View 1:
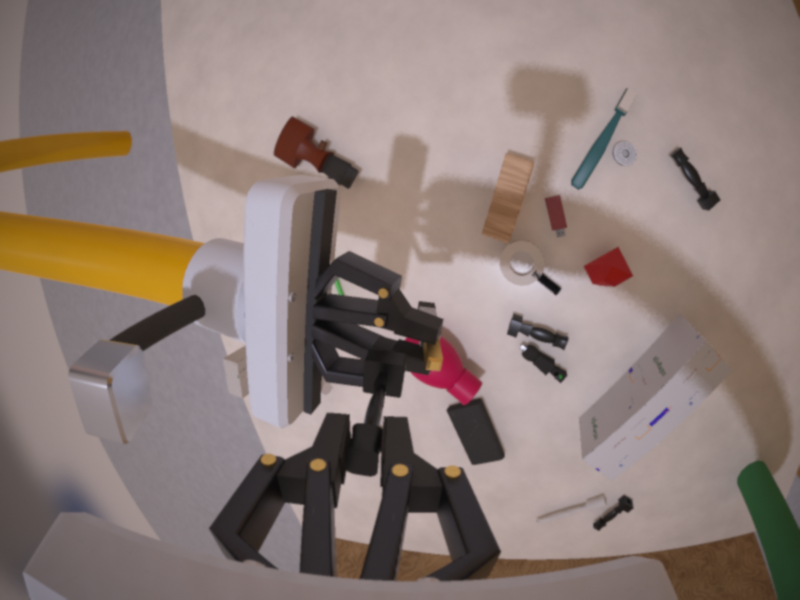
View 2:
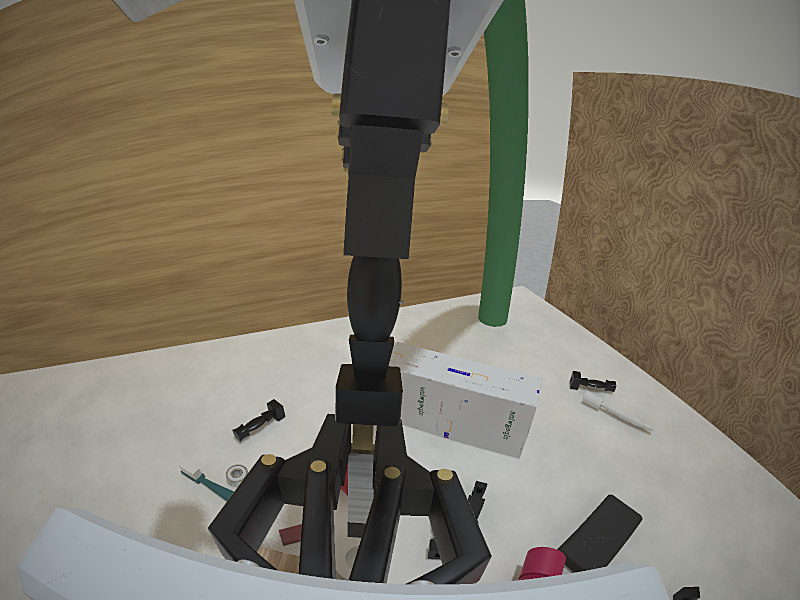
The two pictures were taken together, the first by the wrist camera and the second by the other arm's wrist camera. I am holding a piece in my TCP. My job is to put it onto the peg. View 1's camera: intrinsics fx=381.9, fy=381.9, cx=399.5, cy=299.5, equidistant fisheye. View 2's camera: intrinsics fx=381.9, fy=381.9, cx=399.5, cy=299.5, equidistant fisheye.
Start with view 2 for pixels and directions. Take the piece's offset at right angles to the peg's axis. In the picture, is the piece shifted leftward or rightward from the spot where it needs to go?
It's shifted rightward.

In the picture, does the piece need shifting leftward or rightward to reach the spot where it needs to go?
It needs shifting leftward.

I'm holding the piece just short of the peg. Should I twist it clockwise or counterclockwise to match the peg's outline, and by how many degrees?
Clockwise, 2 degrees.

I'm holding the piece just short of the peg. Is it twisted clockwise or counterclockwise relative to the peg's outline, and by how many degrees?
Counterclockwise, 2 degrees.

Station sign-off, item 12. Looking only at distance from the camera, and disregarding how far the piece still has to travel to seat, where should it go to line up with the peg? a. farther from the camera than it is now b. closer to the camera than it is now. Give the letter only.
a

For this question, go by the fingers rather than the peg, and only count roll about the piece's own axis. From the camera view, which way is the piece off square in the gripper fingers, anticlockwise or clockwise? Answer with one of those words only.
clockwise

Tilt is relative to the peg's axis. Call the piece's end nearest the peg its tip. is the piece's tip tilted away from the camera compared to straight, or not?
yes

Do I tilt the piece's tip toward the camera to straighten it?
Yes.
